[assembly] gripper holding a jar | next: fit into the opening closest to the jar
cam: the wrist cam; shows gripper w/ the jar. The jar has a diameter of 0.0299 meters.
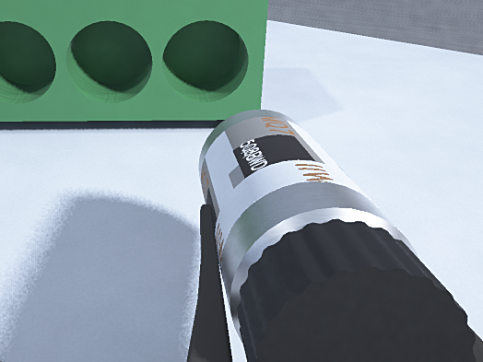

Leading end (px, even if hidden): (255, 162)
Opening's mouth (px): (205, 62)
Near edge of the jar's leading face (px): (240, 117)
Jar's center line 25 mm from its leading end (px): (278, 206)
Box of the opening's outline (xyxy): [162, 20, 248, 102]
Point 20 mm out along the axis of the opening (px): (210, 79)
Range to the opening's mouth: 21.0 cm
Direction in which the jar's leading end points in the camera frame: [-0.02, -0.22, 0.97]
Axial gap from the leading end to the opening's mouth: 82.0 mm
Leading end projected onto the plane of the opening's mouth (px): (218, 63)
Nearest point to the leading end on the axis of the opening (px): (234, 161)
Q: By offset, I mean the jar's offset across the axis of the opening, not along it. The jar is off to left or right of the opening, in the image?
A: Right
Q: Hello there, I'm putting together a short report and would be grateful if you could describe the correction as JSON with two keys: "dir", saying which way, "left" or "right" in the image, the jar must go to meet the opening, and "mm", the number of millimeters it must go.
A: {"dir": "left", "mm": 5.0}
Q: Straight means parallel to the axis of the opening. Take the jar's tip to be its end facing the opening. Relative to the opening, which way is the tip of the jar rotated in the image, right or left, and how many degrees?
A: Left, 3 degrees
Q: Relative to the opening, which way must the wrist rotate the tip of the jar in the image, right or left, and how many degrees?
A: Right, 3 degrees
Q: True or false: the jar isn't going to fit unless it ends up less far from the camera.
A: True
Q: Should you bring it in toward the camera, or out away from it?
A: In toward the camera
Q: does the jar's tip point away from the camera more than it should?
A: yes
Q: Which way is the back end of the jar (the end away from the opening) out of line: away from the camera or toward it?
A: Toward it
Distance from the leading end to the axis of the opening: 5.5 mm
